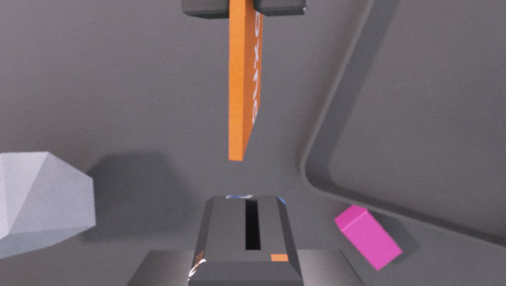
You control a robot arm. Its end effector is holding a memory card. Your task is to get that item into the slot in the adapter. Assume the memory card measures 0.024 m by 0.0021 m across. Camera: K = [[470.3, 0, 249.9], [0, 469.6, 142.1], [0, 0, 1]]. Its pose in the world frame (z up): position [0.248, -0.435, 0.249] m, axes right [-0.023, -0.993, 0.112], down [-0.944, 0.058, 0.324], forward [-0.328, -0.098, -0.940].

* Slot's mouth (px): (252, 221)
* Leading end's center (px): (246, 129)
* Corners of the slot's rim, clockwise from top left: (245, 199), (257, 199), (261, 250), (245, 250)
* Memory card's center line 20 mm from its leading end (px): (248, 19)
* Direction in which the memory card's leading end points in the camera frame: [-0.03, 0.89, 0.46]
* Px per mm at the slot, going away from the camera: 2.0
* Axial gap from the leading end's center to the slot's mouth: 18.4 mm
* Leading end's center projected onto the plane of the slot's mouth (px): (246, 222)

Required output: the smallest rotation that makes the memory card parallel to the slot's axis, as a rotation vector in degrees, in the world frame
[0, 14, 0]

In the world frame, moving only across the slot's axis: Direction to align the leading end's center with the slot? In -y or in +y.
-y

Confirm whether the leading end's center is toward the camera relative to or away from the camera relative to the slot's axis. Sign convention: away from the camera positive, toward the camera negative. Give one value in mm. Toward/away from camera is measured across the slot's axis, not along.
-0.6

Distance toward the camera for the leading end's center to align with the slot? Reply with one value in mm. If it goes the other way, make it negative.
-0.6

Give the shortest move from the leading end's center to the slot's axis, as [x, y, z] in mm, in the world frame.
[-0.1, -1.2, -0.5]

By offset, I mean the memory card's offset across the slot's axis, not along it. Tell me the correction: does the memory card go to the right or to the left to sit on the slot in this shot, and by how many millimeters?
To the right, 1.1 millimeters

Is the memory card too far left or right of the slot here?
left

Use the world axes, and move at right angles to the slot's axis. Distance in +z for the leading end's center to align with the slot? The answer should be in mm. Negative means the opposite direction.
-0.5

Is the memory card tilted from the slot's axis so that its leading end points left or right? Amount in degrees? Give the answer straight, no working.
Left, 1°

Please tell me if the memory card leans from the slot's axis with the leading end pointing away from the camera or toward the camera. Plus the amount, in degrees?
Away, 14°

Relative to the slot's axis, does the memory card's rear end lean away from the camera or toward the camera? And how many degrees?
Toward, 14°

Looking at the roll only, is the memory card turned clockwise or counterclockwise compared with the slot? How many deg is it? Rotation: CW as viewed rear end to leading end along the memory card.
Clockwise, 8°

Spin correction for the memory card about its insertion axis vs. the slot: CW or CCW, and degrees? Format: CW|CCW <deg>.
CCW 8
